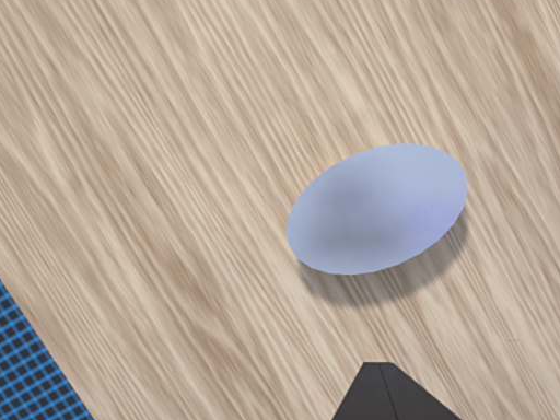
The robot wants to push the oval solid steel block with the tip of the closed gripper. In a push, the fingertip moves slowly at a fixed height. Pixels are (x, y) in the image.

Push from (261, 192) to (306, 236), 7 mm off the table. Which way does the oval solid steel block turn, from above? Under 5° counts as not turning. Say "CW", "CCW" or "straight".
CCW
